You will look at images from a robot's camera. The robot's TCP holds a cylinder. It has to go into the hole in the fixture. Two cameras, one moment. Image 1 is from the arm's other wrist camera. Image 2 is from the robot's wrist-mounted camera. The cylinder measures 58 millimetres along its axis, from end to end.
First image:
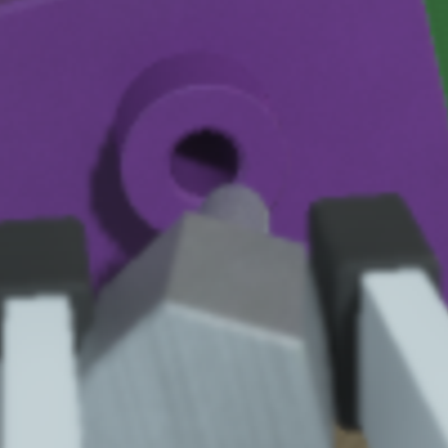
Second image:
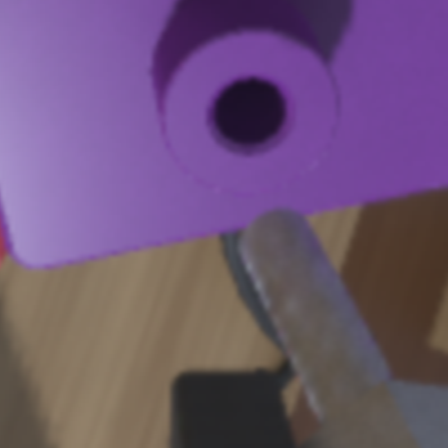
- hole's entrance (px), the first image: x=205, y=166
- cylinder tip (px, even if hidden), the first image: x=233, y=216
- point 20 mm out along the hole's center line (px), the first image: x=226, y=233
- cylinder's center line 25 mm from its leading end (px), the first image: x=221, y=292
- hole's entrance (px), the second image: x=251, y=114
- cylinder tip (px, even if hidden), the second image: x=272, y=234
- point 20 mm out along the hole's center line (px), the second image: x=278, y=201
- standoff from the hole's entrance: 22 mm
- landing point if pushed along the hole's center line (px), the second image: x=244, y=136
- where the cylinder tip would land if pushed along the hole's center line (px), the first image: x=210, y=144
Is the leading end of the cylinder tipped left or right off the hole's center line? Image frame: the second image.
left
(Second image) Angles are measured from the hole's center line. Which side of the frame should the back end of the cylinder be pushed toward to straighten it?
Left
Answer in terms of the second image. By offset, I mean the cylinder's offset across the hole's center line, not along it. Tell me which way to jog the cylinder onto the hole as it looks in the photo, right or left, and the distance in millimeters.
Right, 1 millimeter
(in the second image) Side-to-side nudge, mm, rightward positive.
1 mm
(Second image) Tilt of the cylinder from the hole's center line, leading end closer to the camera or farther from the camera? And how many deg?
9 deg closer
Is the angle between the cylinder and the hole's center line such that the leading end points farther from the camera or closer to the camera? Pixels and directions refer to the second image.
closer
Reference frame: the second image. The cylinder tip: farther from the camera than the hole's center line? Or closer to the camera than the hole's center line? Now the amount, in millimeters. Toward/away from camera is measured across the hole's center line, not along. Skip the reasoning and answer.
2 mm farther
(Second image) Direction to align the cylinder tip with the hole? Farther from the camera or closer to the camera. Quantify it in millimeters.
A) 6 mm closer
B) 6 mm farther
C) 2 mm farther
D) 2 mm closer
D
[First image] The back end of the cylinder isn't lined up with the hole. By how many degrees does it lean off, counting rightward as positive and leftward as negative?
-7°
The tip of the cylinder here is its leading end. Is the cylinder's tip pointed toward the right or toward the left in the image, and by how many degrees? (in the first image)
Toward the right, 7°
